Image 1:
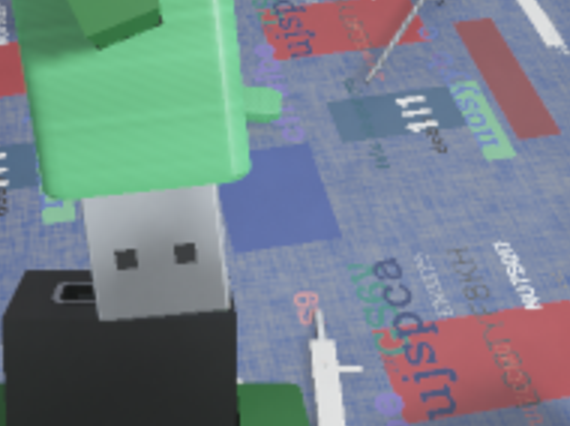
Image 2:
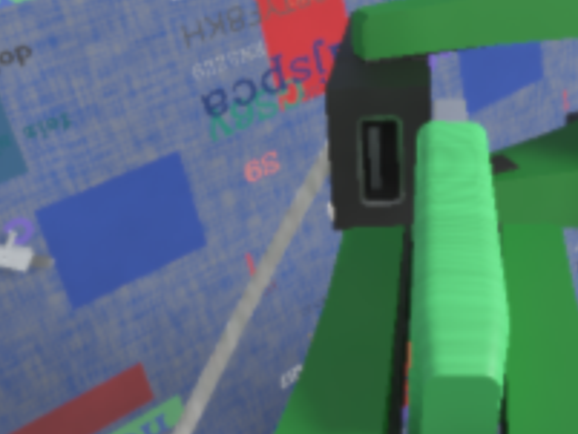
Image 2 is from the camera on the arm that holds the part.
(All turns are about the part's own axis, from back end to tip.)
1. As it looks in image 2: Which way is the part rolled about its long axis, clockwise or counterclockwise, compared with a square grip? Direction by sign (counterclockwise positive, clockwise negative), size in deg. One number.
-5.7

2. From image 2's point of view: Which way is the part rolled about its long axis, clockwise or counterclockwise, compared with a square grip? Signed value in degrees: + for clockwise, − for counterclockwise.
5.7

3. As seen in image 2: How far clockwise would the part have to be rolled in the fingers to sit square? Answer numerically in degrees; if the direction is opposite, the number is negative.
-5.7
